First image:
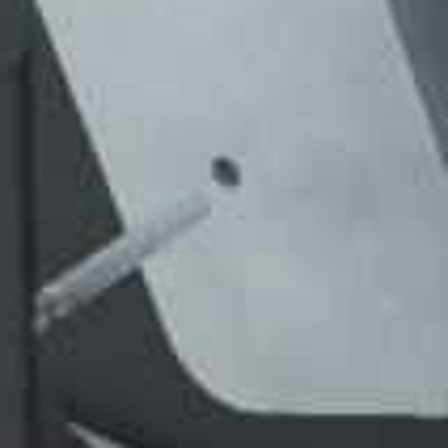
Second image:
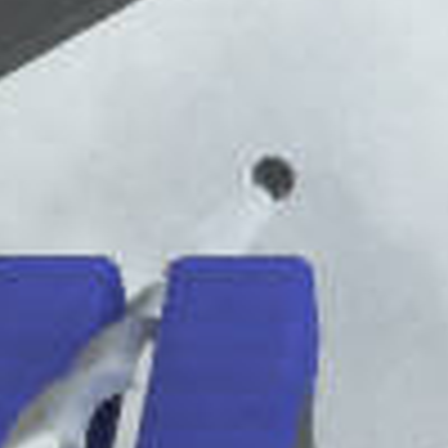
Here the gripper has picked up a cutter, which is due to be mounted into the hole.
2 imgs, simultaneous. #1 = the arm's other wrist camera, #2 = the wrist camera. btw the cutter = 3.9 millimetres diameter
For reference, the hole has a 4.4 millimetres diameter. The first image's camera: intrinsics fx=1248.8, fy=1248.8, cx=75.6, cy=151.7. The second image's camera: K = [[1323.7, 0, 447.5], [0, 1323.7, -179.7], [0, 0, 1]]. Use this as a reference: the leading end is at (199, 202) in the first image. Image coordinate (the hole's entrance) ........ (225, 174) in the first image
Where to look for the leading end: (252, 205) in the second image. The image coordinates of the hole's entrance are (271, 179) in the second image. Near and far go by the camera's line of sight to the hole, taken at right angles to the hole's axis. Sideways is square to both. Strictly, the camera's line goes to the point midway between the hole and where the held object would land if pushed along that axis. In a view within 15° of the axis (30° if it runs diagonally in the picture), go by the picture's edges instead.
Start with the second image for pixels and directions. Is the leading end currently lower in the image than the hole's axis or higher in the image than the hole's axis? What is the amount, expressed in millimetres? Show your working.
Leading end at (252, 205), hole at (271, 179)
Gap along the axis ≈ 6.6 mm
Pushed straight in, it lands at (262, 190)
Its miss has a component of 11.2 px down in the image
Scale that way ≈ 10.31 px/mm
Offset = 11.2 / 10.31 = 1.1 mm
=> Lower, 1.1 mm
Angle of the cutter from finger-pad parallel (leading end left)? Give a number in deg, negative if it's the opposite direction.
-2
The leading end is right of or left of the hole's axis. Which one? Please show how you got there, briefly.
Leading end at (252, 205), hole at (271, 179)
Gap along the axis ≈ 6.6 mm
Pushed straight in, it lands at (262, 190)
Its miss has a component of 9.3 px left
Scale that way ≈ 10.13 px/mm
Offset = 9.3 / 10.13 = 0.9 mm
=> Left
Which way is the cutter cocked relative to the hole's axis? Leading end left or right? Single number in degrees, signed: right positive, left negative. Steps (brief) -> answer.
Leading end at (252, 205)
50 mm back along its center line: (86, 395)
If it were straight, that would be at (122, 396)
The difference has a component of 36.5 px left
At about 17.83 px/mm, that's 36.5 / 17.83 = 2.0 mm
Its rear end leans asin(2.0 / 50) = 2° that way, so its leading end points right
=> 2
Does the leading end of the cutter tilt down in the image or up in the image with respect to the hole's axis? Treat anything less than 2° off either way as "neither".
neither
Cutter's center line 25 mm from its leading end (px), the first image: (63, 295)
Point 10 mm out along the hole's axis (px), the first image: (176, 204)
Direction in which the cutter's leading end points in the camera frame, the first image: [0.68, -0.39, 0.62]
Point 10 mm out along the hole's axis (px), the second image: (257, 201)
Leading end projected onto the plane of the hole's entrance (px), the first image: (231, 183)
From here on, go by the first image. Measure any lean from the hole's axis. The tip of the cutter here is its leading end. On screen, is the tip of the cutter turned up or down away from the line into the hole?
up
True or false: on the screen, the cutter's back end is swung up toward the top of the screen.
False
